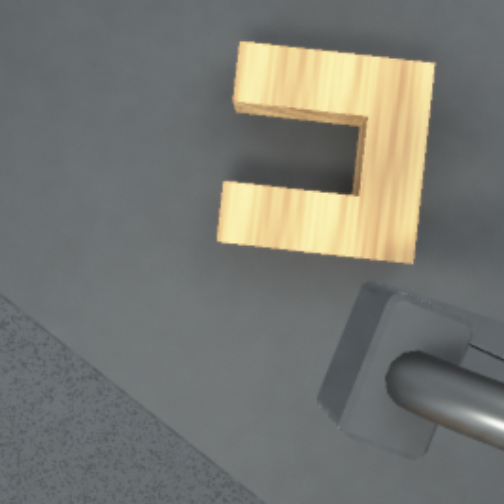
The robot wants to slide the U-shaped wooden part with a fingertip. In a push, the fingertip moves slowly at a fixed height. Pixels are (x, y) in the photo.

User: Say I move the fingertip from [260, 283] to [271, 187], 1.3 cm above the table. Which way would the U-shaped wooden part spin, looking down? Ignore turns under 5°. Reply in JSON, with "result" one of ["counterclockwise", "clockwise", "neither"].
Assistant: {"result": "clockwise"}
